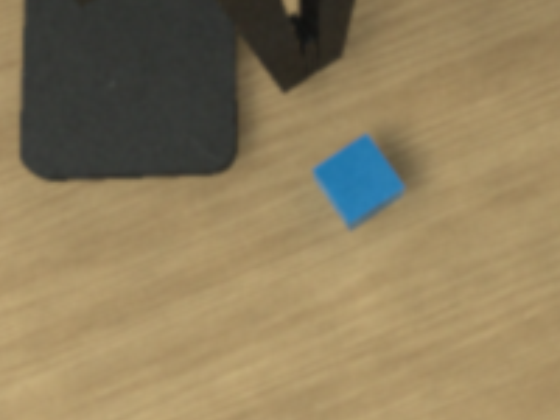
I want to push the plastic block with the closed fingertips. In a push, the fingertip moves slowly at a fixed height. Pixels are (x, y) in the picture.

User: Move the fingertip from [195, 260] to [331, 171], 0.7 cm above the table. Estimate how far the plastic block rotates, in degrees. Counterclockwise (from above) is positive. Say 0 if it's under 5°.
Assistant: -41
